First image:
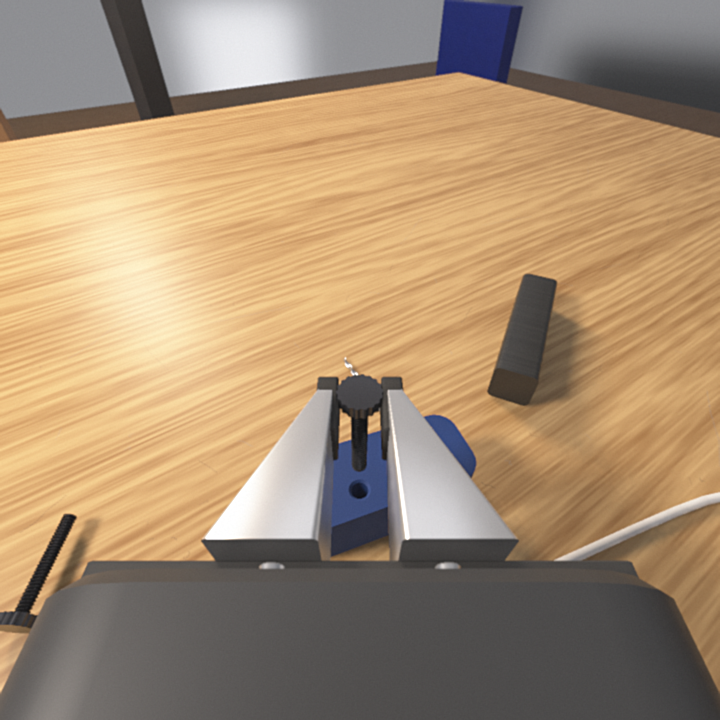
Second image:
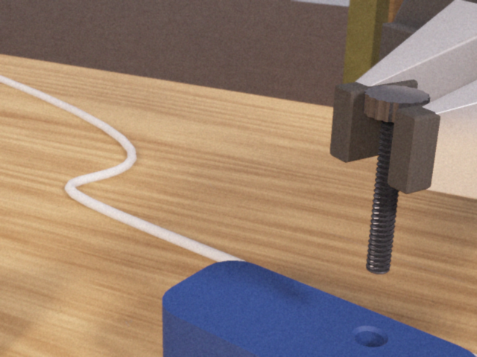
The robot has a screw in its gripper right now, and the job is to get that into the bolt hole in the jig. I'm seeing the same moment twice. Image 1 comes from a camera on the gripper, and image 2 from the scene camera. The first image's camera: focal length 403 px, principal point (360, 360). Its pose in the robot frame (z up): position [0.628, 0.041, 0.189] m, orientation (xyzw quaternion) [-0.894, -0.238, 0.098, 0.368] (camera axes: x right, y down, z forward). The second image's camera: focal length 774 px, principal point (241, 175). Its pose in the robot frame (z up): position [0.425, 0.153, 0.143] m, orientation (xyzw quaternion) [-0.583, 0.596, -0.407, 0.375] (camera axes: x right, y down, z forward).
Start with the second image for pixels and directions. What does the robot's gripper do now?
It's lined up and straight, so guide it straight in.
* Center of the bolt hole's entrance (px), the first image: (359, 489)
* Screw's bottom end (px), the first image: (359, 465)
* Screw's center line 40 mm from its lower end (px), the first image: (359, 399)
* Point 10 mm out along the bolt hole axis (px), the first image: (359, 477)
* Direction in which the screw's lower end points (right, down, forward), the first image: [-0.01, 0.70, 0.71]
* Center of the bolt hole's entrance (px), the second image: (369, 336)
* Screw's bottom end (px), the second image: (377, 269)
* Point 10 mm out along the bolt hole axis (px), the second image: (373, 302)
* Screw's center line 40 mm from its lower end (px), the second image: (395, 111)
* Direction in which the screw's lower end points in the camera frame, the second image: [-0.03, 0.92, 0.38]
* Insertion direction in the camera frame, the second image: [-0.03, 0.92, 0.39]
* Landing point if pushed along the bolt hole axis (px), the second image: (370, 336)
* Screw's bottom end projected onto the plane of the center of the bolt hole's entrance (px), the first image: (359, 489)
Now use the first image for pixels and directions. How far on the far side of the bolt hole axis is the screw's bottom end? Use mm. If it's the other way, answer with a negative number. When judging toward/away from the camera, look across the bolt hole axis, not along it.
0
